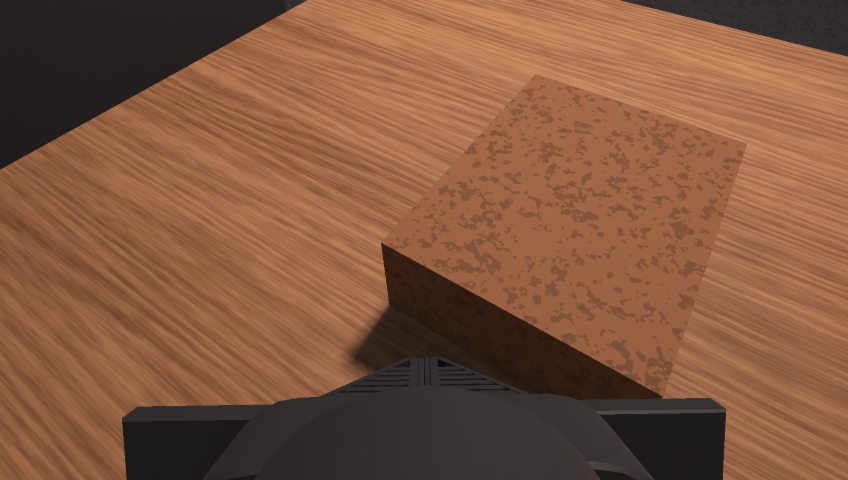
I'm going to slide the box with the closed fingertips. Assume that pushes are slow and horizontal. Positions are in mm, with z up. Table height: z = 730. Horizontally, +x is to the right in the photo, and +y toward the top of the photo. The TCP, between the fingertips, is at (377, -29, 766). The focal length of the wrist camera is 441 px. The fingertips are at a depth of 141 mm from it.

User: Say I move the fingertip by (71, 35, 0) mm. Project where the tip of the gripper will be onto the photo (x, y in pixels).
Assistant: (617, 275)

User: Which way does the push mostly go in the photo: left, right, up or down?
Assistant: right

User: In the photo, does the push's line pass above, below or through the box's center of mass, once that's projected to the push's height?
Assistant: Below it

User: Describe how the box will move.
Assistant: It slides, and turns counterclockwise by about 25° (seen from above).
